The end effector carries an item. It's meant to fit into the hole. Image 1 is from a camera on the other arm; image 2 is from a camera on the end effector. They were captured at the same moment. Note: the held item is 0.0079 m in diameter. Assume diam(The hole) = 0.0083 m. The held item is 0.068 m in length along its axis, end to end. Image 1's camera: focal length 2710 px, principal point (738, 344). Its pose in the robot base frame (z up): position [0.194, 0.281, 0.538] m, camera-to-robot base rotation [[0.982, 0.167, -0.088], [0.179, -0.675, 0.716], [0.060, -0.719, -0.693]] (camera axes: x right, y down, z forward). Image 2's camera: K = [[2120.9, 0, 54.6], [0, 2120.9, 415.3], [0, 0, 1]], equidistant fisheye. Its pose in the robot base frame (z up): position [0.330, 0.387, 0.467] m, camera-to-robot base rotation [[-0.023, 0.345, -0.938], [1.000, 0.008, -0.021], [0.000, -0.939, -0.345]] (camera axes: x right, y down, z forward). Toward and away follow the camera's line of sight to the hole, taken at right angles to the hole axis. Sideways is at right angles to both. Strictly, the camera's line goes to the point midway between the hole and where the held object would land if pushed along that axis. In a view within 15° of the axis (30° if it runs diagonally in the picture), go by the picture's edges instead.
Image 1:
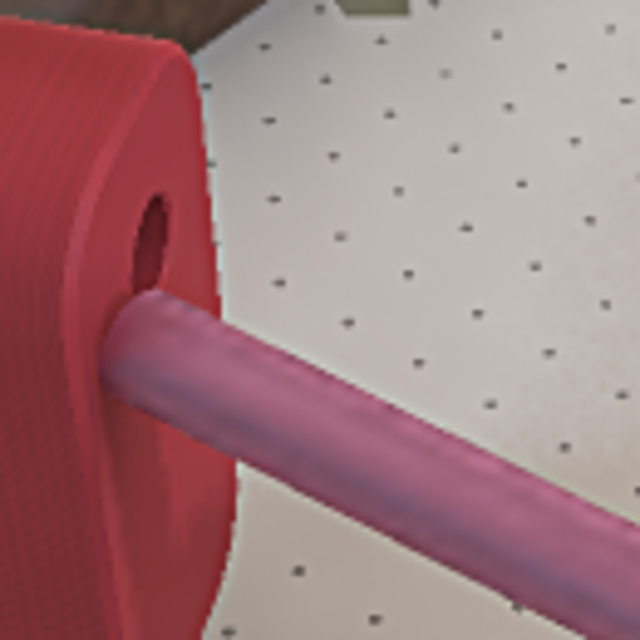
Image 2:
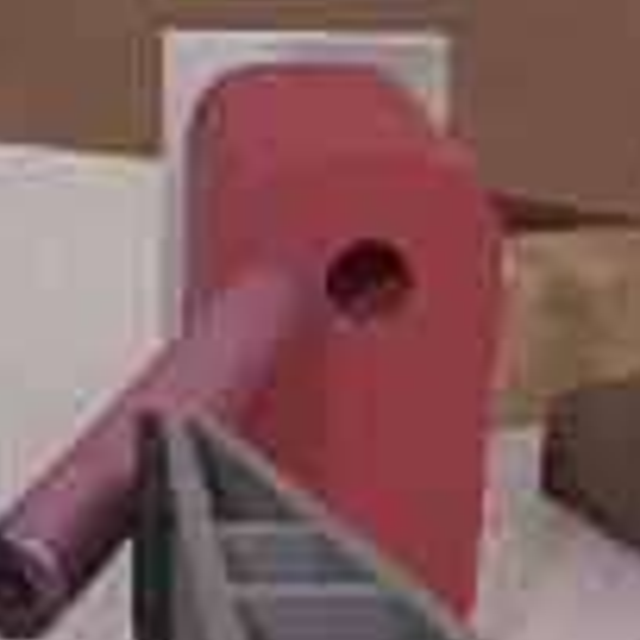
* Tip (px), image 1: (135, 342)

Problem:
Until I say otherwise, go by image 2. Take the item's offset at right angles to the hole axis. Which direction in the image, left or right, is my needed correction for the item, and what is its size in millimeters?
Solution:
Right, 8 mm

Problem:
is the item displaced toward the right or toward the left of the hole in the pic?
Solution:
toward the left
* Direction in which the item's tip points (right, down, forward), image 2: [0.36, -0.34, 0.87]
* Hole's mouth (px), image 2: (368, 285)

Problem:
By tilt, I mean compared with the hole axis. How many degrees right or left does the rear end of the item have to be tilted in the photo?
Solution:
20° right.
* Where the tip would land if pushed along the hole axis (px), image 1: (113, 339)
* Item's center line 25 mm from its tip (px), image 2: (202, 377)
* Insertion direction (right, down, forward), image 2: [0.00, -0.34, 0.94]
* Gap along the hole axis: 2 mm
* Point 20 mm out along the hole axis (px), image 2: (400, 351)
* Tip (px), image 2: (280, 291)
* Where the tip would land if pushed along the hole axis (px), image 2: (279, 286)
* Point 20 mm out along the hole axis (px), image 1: (433, 296)
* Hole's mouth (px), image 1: (152, 253)
